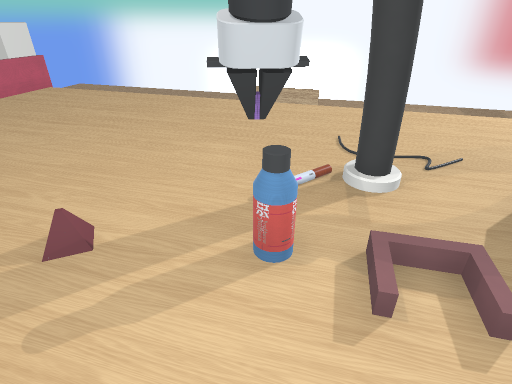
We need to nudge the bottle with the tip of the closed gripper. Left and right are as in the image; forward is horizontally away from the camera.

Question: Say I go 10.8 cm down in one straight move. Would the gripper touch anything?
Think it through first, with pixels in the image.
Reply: Path of the gripper's tip: (256, 118) to (256, 205)
Height above the table: 14.3 cm to 3.5 cm
After 6.3 cm, a finger hits the bottle at (274, 144).
Answer: Yes.
